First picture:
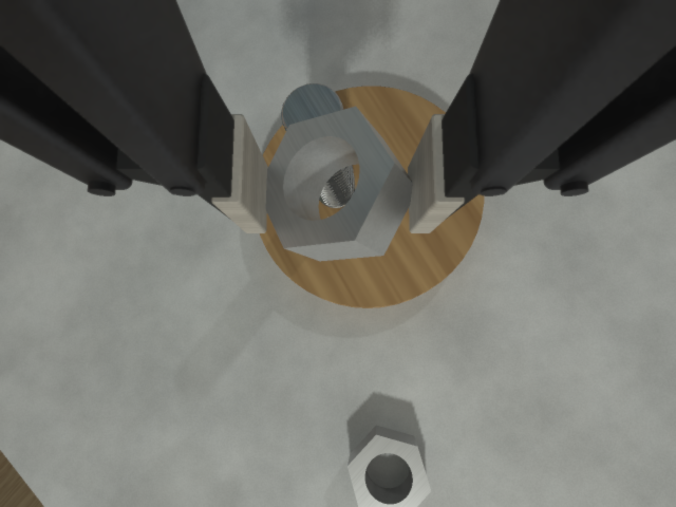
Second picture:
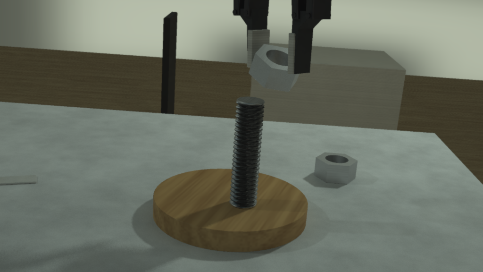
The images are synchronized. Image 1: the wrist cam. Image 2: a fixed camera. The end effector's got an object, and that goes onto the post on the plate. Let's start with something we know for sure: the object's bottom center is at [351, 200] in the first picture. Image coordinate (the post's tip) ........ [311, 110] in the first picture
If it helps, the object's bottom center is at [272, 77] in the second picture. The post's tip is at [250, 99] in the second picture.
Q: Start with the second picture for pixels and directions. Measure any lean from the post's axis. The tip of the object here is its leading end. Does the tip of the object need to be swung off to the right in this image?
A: Yes.
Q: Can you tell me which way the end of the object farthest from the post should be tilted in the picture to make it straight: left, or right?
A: Left
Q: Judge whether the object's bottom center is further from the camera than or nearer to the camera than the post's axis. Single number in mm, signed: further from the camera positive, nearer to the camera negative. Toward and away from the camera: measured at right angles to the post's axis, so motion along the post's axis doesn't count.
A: 38.0
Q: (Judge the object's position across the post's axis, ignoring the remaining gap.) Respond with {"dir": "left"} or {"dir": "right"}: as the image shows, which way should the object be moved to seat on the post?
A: {"dir": "left"}
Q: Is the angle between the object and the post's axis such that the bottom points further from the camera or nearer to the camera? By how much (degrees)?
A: Further, 19°
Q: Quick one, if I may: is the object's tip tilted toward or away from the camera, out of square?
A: Away
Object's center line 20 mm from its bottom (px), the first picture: [320, 178]
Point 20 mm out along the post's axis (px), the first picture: [301, 79]
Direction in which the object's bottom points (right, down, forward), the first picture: [0.47, 0.20, 0.86]
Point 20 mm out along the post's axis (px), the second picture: [252, 75]
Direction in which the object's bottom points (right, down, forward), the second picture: [-0.27, 0.76, 0.59]
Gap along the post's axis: 11.9 mm
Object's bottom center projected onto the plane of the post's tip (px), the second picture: [271, 90]
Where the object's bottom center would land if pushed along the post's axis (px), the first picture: [353, 210]
